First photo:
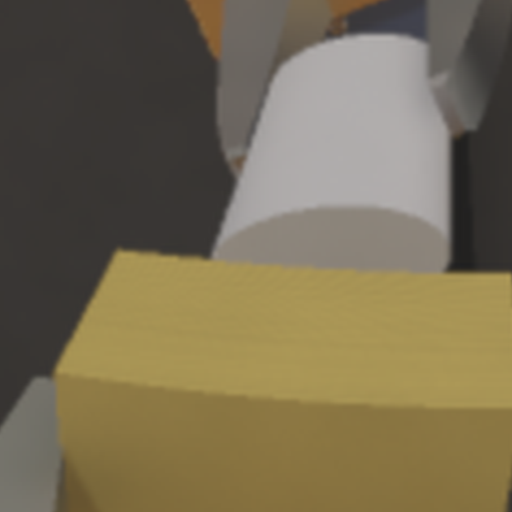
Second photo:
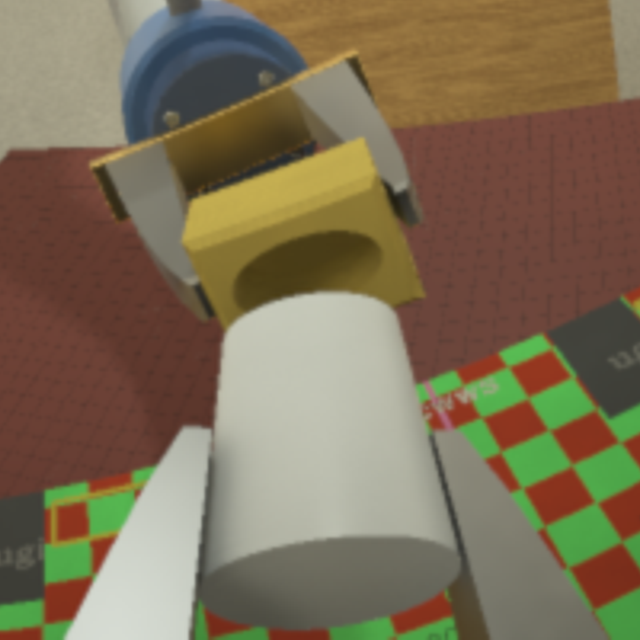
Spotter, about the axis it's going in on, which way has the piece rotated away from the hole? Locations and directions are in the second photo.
Clockwise
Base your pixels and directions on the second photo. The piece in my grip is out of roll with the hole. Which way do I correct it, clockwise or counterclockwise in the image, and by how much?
Counterclockwise, by 12°.
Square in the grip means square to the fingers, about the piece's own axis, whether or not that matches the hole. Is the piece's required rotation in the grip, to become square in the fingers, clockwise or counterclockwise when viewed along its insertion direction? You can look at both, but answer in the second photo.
Clockwise
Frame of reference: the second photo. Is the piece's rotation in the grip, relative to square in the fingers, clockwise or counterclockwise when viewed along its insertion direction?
Counterclockwise
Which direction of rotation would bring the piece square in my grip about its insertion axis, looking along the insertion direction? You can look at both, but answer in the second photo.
Clockwise
